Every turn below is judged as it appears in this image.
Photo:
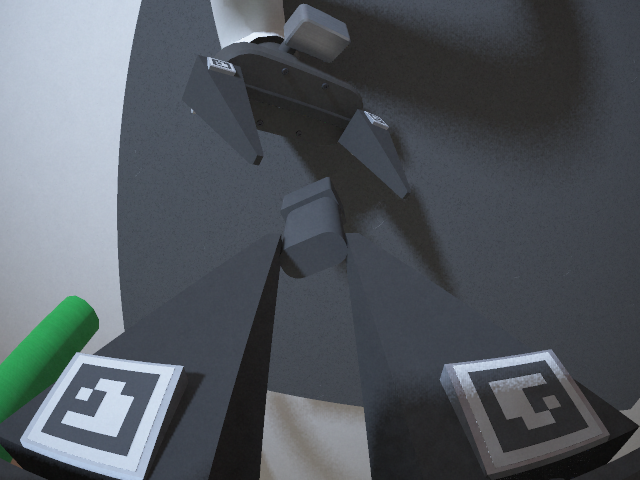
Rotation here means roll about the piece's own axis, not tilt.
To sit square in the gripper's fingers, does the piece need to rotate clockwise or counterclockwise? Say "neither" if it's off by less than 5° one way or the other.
Clockwise
